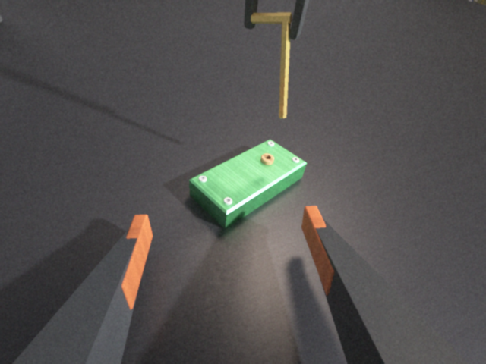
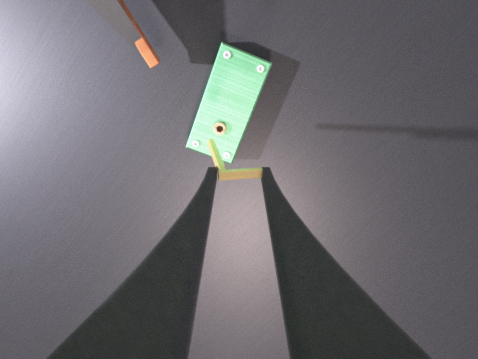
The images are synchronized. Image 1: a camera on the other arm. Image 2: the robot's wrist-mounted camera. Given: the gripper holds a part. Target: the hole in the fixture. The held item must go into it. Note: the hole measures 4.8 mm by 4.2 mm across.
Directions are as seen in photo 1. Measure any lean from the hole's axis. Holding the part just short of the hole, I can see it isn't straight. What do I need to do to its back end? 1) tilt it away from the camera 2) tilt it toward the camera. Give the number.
2
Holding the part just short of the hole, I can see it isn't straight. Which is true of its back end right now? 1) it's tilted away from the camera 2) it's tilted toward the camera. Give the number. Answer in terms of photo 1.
1
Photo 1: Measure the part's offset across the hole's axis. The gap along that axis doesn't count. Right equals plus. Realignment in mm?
-3.5 mm
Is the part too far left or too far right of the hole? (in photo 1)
right
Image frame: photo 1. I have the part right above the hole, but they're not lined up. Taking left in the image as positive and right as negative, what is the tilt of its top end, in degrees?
9.8°
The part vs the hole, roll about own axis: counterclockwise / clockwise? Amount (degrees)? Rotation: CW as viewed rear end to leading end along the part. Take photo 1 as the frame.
Hard to tell from this view: somewhere between 16.0° counterclockwise and 50.0° counterclockwise. I'd look again from closer, or from another side.
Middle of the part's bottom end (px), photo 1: [282, 117]
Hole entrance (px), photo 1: [267, 157]
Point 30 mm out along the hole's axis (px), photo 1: [276, 114]
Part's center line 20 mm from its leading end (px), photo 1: [283, 80]
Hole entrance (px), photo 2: [219, 129]
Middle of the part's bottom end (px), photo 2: [210, 141]
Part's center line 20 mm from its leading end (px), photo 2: [215, 153]
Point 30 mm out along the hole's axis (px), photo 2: [216, 140]
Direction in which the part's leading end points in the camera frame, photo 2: [-0.19, -0.40, 0.90]
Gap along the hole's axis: 29.0 mm
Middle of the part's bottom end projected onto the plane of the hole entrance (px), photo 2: [214, 130]
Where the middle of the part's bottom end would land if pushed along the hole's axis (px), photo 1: [273, 158]
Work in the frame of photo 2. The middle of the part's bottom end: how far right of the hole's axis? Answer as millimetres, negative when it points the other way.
-3.3
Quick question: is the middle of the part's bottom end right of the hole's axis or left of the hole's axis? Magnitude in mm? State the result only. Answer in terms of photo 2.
3.3 mm left
